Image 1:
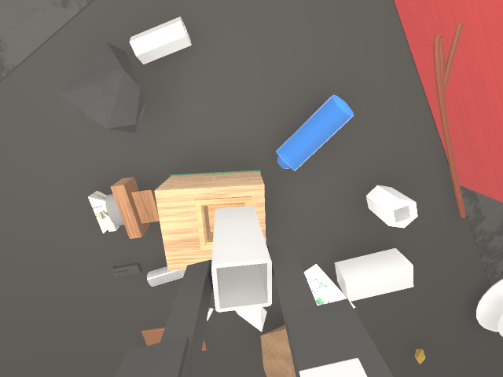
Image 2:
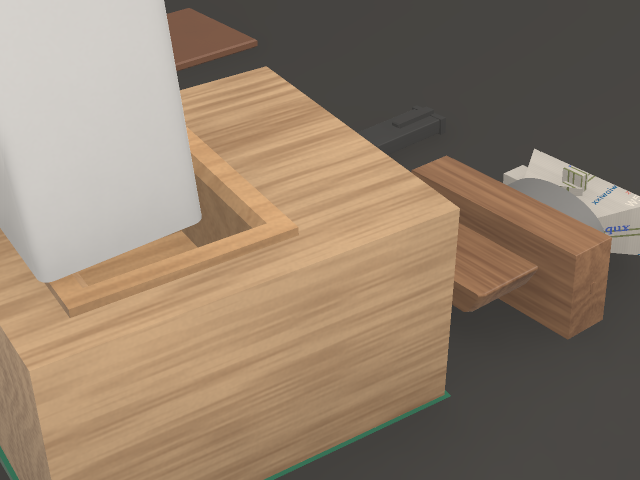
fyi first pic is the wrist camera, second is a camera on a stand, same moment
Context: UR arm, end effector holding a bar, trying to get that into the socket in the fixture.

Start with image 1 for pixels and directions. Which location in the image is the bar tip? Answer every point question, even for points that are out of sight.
(235, 224)
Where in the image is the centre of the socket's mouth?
(225, 224)
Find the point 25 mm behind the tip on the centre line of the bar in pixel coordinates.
(237, 241)
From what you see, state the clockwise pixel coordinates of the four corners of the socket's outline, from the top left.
(203, 206), (244, 204), (246, 240), (207, 243)
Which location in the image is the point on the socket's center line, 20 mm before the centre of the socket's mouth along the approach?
(223, 236)
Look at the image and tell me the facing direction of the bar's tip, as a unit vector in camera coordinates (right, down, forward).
[-0.12, -0.32, 0.94]
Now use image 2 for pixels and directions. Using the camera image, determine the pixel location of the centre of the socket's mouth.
(135, 207)
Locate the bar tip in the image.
(92, 212)
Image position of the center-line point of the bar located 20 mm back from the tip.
(68, 112)
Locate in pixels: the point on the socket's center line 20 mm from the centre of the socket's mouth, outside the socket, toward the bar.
(123, 108)
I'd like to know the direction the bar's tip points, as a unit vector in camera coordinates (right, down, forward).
[0.08, 0.81, 0.58]
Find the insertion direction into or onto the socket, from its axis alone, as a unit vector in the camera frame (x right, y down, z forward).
[0.00, 0.82, 0.57]
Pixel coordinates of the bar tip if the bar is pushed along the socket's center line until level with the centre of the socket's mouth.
(93, 220)
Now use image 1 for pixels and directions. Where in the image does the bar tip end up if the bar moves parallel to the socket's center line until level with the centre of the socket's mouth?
(235, 223)
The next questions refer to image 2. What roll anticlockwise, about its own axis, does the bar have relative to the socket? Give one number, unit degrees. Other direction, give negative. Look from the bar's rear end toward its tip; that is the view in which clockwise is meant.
-1
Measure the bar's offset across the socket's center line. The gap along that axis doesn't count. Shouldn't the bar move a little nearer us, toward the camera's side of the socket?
No
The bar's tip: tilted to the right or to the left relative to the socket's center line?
right
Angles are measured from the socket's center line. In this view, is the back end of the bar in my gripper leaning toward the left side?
Yes
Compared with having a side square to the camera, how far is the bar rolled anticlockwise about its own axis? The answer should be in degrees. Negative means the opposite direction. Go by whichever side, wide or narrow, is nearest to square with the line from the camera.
15
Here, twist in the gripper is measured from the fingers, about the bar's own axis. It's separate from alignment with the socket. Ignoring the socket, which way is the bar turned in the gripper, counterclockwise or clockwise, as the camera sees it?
It's turned clockwise in the gripper.
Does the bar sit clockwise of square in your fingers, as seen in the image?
Yes
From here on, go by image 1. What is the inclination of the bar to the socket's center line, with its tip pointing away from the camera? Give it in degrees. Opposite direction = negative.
-1
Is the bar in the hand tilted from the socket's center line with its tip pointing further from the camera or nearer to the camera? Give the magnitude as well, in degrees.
nearer, 1°
